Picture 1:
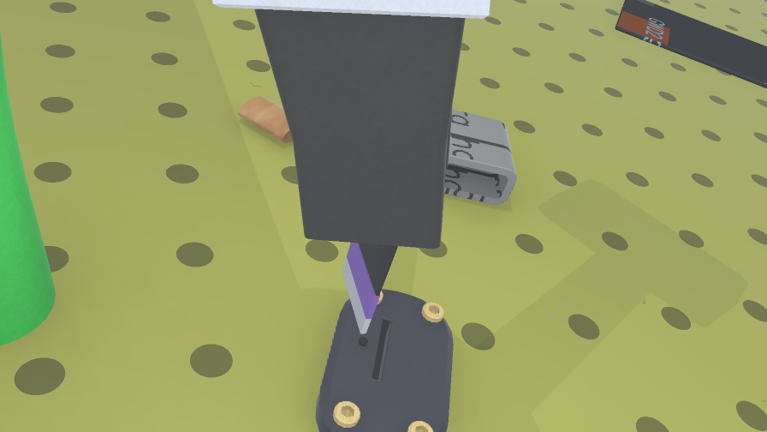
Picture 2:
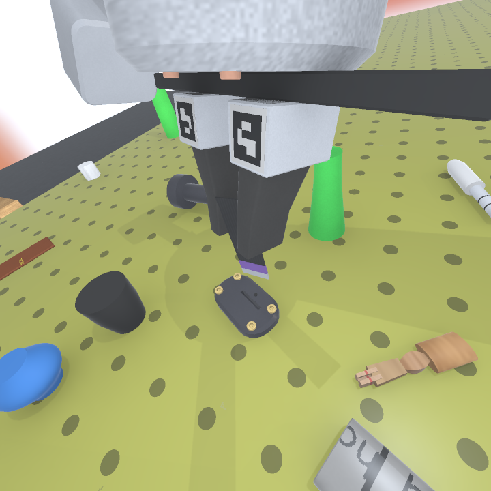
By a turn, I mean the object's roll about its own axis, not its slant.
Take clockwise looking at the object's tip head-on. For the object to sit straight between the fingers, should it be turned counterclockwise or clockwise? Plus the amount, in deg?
Counterclockwise, 24 degrees
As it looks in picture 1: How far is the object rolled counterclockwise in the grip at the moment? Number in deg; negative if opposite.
24
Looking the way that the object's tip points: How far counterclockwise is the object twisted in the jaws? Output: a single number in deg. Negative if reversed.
24
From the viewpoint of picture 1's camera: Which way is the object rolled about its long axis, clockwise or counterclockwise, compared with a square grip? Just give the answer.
Counterclockwise
